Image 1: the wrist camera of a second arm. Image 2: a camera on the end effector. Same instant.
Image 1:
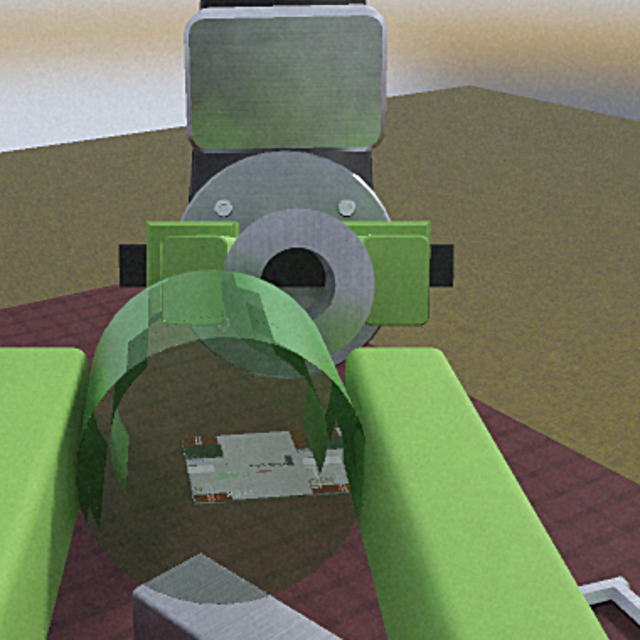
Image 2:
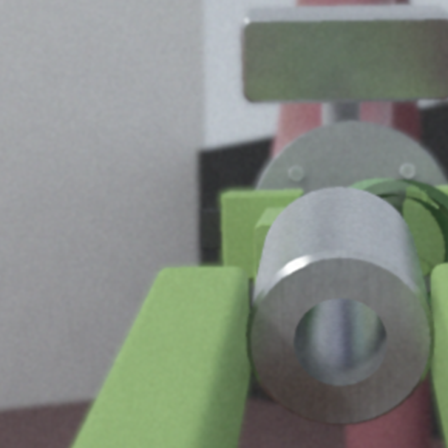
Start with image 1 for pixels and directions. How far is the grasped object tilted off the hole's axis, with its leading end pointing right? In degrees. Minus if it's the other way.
-2
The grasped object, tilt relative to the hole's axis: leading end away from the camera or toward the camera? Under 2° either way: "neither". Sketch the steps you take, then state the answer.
Leading end at (297, 285)
20 mm back along its center line: (294, 280)
If it were straight, that would be at (282, 251)
The difference has a component of 29.9 px away from the camera
At about 5.81 px/mm, that's 29.9 / 5.81 = 5.1 mm
Its back end leans asin(5.1 / 20) = 15° that way, so its leading end points toward the camera
Answer: toward
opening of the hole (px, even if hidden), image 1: (211, 386)
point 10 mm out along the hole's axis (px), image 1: (207, 358)
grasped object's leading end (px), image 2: (339, 261)
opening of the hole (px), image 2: (401, 259)
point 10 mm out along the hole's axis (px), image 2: (410, 264)
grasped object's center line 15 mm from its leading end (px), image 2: (340, 298)
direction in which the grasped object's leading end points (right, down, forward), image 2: [-0.02, -0.27, 0.96]
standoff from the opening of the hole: 32.7 mm
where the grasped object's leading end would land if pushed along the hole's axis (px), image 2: (320, 245)
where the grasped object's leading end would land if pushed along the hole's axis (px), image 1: (331, 360)
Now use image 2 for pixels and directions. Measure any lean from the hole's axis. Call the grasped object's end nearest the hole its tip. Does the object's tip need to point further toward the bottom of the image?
Yes
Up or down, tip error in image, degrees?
Up 14°
